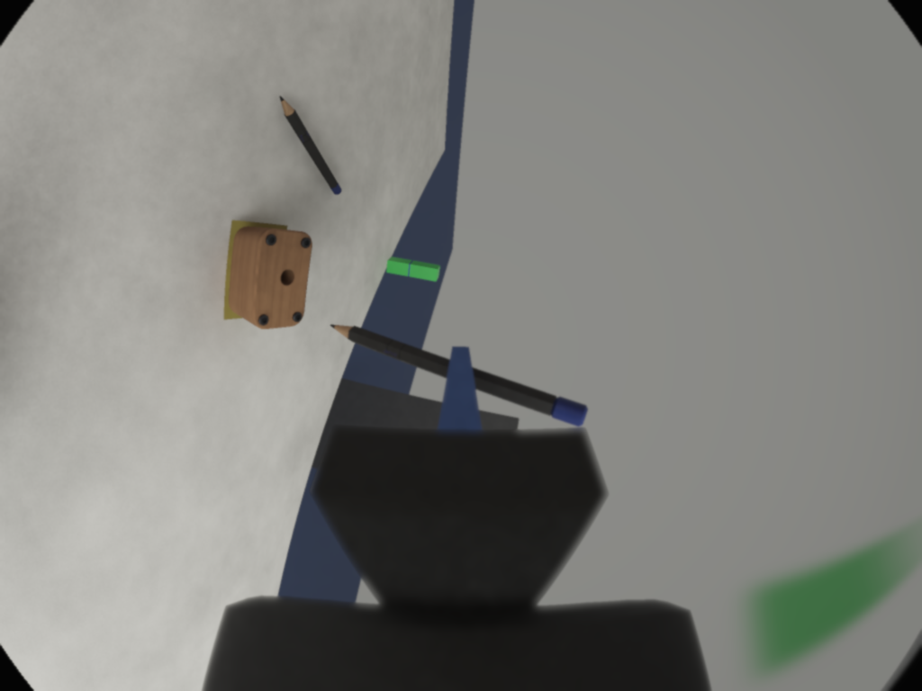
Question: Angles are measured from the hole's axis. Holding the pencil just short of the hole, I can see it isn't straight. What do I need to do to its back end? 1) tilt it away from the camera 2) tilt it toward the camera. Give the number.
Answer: 2
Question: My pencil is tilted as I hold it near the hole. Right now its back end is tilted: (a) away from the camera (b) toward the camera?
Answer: a
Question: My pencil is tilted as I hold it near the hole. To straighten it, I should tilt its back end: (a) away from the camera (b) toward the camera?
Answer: b
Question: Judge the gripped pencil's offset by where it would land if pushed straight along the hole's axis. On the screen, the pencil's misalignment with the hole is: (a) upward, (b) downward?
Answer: (b) downward
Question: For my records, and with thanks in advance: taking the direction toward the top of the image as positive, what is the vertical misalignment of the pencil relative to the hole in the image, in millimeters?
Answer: -13.8 mm
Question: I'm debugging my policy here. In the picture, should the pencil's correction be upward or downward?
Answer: Upward
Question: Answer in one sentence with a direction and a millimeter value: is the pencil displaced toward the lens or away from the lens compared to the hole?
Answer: It is displaced 11.3 mm away from the lens.
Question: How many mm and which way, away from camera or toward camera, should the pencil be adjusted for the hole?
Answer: 11.3 mm toward the camera.
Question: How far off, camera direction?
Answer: 11.3 mm too far from the camera.
